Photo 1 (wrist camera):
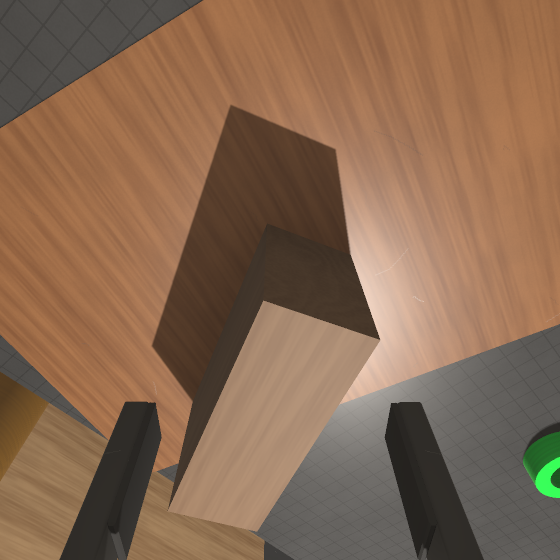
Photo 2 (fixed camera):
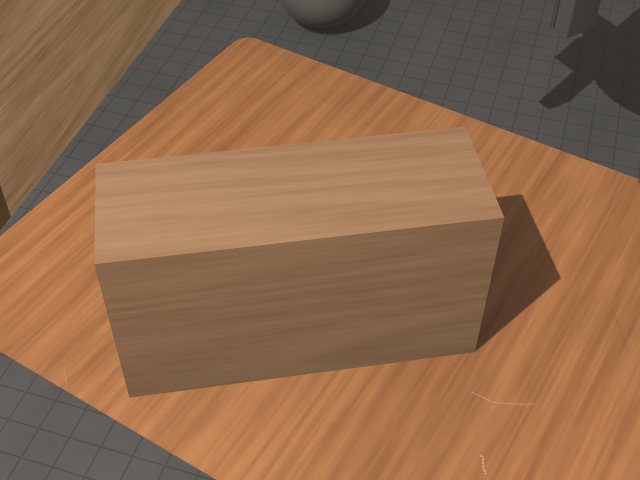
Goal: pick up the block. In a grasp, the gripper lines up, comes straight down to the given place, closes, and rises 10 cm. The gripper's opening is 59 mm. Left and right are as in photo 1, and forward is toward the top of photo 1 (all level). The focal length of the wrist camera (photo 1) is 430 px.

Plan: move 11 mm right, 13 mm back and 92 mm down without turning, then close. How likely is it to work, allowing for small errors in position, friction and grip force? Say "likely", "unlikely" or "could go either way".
unlikely
